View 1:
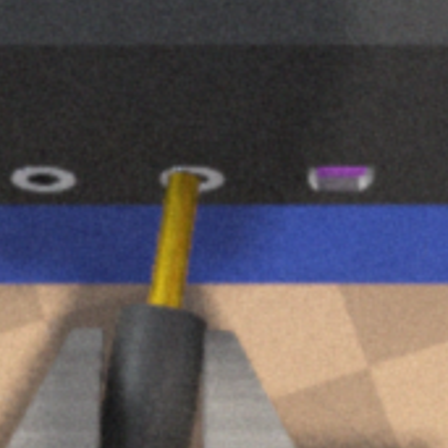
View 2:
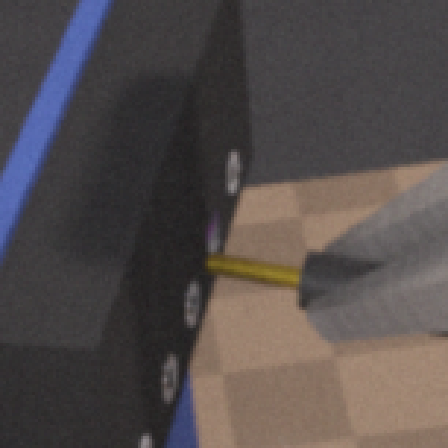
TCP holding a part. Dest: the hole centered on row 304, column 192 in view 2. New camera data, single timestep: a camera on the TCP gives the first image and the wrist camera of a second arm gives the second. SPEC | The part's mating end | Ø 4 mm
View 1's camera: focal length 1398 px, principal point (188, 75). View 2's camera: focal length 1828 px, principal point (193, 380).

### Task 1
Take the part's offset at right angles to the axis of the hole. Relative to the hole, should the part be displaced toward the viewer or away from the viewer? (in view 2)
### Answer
Away from the viewer

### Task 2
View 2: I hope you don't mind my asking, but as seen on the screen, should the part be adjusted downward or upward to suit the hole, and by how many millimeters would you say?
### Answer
Downward, 8 mm

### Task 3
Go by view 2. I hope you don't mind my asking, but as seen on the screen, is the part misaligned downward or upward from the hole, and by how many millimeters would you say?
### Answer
Upward, 8 mm

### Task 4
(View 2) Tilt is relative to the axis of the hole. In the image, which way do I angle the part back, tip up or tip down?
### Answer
Tip down

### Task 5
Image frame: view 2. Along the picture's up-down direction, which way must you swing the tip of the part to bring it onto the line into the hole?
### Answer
Downward

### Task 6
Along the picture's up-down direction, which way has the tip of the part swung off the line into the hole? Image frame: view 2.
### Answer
Upward

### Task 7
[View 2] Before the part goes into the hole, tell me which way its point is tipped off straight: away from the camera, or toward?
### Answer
Away

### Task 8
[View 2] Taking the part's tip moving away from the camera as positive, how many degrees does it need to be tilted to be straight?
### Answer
-5°

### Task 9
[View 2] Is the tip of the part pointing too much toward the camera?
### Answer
No
